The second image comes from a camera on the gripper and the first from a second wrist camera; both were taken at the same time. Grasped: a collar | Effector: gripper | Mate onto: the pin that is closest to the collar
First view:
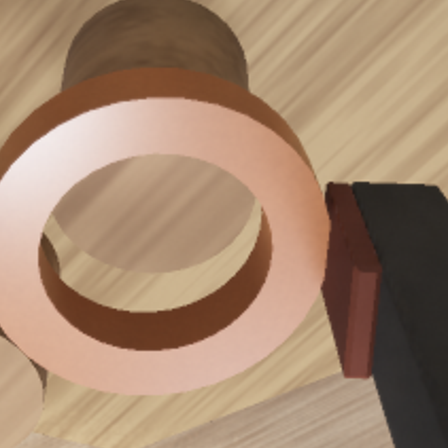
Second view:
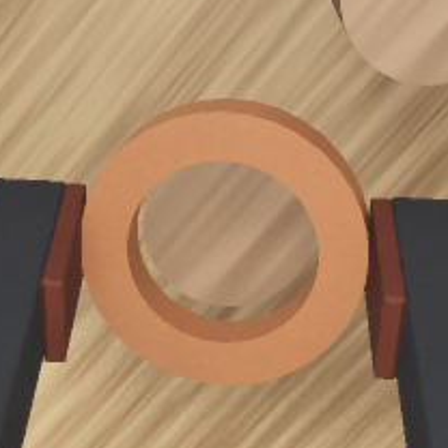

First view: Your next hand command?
Swing the collar's rear end 6° left and 3° away from the camera, pivoting on its leading end. Then slide it straight on.
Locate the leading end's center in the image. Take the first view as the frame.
(150, 220)
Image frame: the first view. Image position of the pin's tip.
(151, 189)
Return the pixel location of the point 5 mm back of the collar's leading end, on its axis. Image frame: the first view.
(154, 245)
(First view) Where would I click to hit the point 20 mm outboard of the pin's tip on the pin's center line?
(146, 304)
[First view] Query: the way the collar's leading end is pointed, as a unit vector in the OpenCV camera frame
[-0.09, -0.52, 0.85]
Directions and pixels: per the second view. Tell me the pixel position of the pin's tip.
(229, 224)
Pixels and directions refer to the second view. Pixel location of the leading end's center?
(229, 235)
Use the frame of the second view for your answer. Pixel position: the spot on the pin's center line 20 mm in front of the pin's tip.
(227, 270)
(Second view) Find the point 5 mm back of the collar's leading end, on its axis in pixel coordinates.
(224, 248)
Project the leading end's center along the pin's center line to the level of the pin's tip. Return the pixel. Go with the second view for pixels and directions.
(229, 223)
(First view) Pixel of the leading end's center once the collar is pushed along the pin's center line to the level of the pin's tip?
(151, 190)
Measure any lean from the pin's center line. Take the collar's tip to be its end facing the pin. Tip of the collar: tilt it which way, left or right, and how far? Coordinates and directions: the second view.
6° to the left
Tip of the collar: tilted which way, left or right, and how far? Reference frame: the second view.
6° to the right
